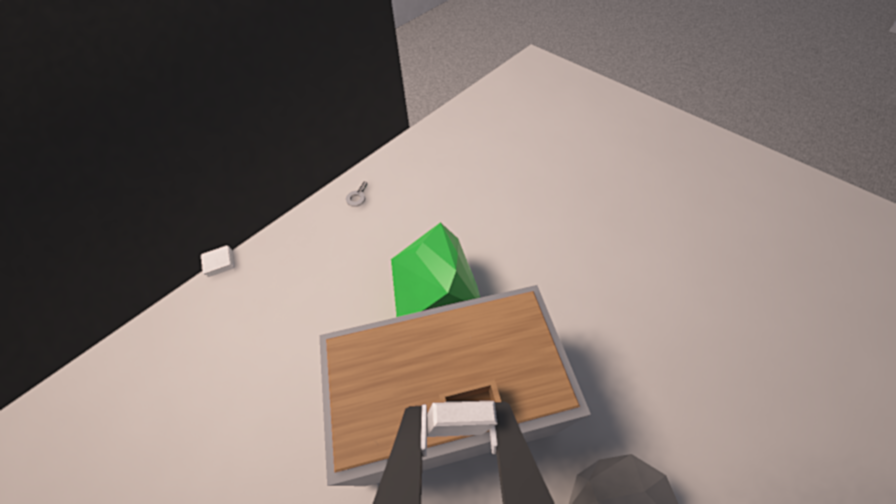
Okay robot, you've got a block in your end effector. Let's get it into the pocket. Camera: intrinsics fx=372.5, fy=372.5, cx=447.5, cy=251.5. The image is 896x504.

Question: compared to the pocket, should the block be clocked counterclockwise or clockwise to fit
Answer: counterclockwise
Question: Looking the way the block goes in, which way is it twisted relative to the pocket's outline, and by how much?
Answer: Clockwise, 10°
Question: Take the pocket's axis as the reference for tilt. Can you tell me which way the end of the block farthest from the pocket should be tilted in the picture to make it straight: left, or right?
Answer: Left
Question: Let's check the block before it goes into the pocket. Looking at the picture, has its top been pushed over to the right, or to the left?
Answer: Right
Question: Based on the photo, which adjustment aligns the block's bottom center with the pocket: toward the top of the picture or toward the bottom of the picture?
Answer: Up
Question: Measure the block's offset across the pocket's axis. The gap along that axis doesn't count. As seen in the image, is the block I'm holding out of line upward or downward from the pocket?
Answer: downward
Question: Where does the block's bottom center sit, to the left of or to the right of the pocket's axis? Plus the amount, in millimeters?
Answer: Left, 6.6 mm
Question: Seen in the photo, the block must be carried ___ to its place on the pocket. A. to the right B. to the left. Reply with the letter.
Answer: A
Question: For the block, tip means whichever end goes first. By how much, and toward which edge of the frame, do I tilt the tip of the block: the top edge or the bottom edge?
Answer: 2° toward the top edge
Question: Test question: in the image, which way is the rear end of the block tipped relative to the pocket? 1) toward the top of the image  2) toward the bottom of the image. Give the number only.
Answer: 1
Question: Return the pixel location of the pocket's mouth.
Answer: (470, 399)
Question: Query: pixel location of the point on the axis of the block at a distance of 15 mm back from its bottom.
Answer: (461, 417)
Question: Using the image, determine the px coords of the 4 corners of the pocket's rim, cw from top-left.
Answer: (444, 396), (490, 384), (496, 403), (448, 415)
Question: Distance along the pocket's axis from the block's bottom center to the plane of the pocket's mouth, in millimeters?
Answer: Can't tell exactly when looking along the axis: roughly 15 to 33 mm. A side view would settle it.
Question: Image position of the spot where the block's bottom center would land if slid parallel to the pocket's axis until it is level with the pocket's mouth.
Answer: (454, 433)
